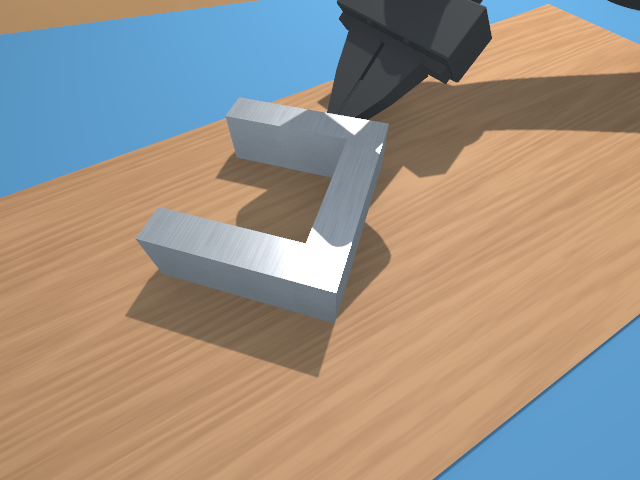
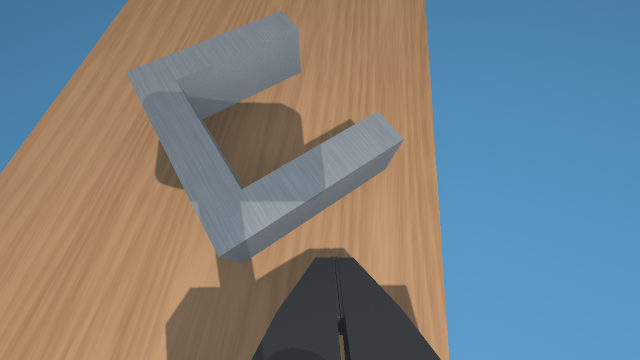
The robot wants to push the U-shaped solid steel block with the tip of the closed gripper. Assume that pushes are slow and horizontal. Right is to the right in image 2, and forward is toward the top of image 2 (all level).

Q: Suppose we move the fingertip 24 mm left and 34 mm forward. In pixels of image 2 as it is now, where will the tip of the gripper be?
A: [288, 199]

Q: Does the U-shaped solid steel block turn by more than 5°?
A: No

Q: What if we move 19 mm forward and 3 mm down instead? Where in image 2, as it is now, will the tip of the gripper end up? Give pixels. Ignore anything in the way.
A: [332, 227]

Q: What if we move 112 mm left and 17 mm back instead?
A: [92, 302]

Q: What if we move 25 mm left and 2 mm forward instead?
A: [283, 260]
